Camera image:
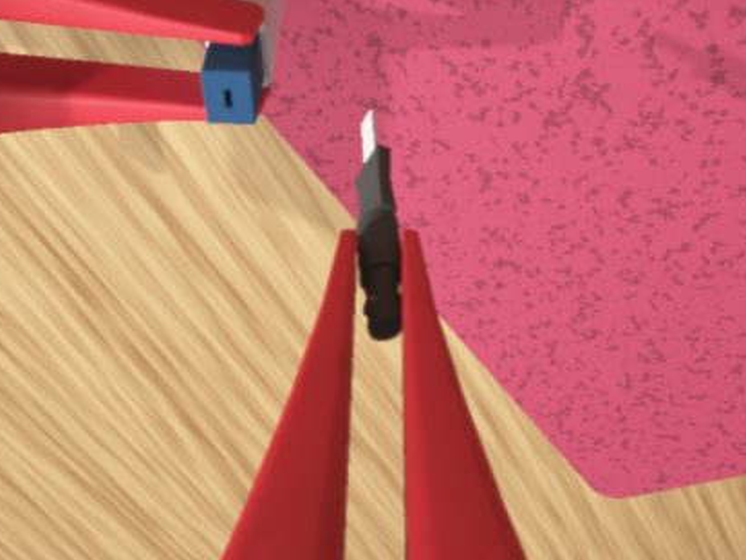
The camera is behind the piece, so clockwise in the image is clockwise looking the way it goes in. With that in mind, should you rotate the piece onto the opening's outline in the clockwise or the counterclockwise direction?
Rotate it in the counterclockwise direction.

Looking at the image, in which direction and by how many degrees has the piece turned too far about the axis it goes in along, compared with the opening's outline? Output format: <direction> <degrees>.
clockwise 25.6

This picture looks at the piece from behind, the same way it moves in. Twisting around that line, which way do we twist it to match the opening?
Counterclockwise.

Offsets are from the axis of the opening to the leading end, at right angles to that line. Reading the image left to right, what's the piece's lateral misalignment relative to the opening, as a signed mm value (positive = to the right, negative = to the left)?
+26 mm

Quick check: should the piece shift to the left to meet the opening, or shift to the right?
It should shift to the left.

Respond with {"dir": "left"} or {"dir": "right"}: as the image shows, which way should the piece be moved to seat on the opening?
{"dir": "left"}

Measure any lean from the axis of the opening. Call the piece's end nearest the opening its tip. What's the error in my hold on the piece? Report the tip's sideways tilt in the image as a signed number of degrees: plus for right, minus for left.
-4.1°

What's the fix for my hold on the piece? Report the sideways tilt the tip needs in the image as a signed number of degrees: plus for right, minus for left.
4.1°

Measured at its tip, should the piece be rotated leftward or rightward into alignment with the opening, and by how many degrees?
Rightward, 4.1°

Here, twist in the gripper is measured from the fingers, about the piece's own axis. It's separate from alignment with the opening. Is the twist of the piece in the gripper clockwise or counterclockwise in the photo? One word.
clockwise

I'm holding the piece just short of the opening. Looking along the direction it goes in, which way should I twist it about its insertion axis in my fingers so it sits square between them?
Counterclockwise

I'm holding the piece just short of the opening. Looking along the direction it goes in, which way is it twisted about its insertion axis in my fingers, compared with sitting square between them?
Clockwise
